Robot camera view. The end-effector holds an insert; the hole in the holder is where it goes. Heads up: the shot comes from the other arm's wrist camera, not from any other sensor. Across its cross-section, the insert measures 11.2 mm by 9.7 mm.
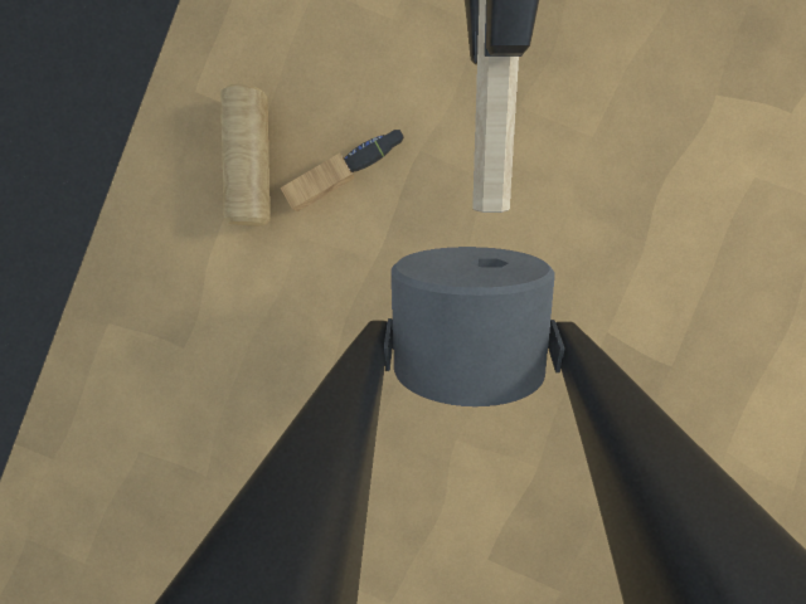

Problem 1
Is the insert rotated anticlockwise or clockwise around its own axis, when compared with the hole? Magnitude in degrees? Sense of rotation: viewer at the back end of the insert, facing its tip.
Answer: Clockwise, 2°
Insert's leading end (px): (491, 210)
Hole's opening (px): (489, 262)
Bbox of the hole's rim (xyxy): [471, 258, 508, 267]
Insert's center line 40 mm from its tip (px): (497, 64)
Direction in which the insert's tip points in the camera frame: [0.01, 0.94, 0.33]
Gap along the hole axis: 18.0 mm
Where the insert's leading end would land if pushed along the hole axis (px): (488, 267)
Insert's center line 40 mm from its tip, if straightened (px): (497, 64)
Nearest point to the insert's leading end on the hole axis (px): (491, 207)
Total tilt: 0°
